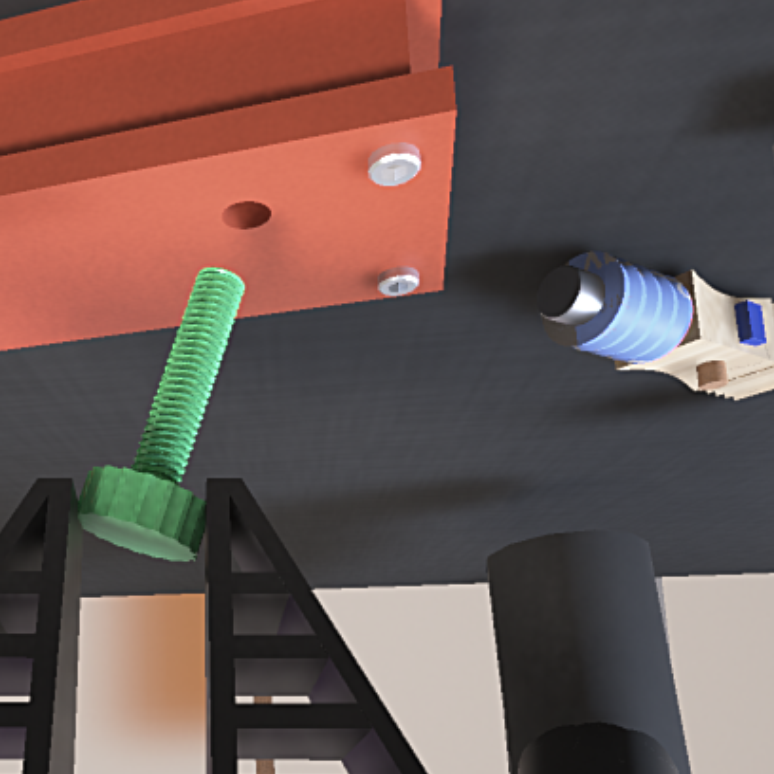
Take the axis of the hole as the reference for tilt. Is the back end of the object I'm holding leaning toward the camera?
Yes.
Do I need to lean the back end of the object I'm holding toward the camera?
No.
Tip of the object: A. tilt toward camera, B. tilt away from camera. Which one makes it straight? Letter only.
A
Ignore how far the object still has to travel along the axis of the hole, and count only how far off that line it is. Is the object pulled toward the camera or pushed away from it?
pulled
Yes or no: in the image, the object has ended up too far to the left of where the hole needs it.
Yes
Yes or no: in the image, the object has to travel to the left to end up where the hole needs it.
No
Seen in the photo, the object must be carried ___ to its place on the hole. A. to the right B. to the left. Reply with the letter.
A
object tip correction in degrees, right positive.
-18.4
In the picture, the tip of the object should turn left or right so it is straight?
left
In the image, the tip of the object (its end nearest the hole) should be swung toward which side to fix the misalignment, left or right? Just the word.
left
